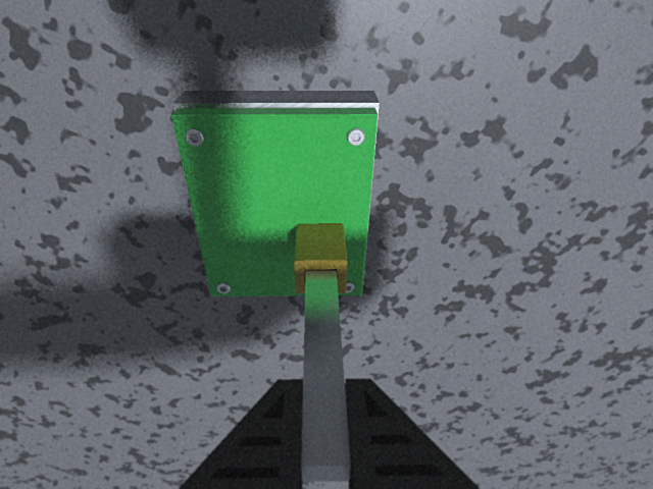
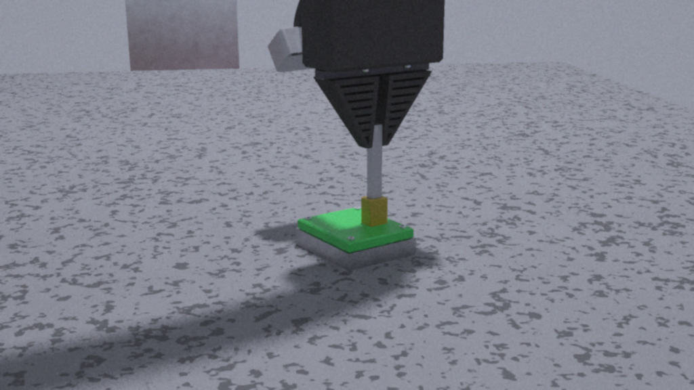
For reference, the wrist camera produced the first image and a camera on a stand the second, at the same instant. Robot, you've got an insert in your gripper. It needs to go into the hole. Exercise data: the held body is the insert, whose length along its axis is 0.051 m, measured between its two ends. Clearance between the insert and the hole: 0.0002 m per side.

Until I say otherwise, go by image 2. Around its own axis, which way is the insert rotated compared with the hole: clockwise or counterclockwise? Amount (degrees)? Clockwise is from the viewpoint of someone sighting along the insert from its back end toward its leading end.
0°
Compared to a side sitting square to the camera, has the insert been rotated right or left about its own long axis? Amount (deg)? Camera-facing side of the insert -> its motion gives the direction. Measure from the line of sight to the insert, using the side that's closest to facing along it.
Hard to tell from this view: probably between 7° right and 45° right. A closer look or another angle would help.
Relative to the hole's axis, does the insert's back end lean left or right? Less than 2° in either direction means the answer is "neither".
neither
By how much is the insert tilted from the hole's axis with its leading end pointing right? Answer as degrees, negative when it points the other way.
0
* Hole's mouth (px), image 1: (320, 278)
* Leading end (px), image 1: (320, 278)
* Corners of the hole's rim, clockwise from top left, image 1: (304, 269), (336, 269), (336, 286), (305, 287)
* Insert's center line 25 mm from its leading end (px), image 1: (322, 351)
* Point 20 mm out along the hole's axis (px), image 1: (322, 334)
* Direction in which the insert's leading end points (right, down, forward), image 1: [-0.02, -0.59, 0.81]
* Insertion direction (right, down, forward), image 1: [-0.01, -0.59, 0.81]
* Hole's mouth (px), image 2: (374, 197)
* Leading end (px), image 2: (374, 197)
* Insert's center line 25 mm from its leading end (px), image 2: (374, 161)
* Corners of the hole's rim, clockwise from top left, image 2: (366, 197), (376, 195), (382, 197), (371, 199)
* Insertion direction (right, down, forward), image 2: [0.01, 0.96, 0.27]
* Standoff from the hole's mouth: 0.2 mm
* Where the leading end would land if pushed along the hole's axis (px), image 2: (374, 197)
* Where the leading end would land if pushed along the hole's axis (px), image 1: (320, 278)
